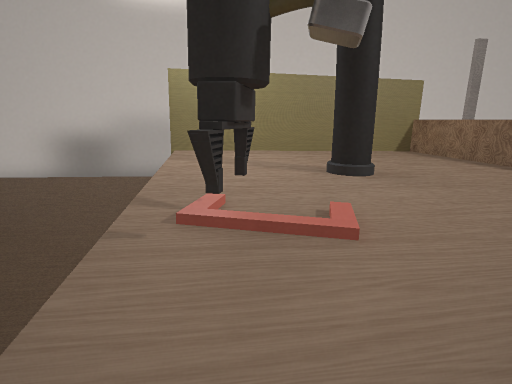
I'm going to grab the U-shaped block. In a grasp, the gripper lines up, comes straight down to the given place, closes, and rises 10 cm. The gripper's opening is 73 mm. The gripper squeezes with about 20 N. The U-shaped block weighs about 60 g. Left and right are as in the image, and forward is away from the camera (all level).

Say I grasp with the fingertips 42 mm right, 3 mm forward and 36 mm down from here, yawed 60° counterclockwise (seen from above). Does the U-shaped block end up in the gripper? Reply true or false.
false
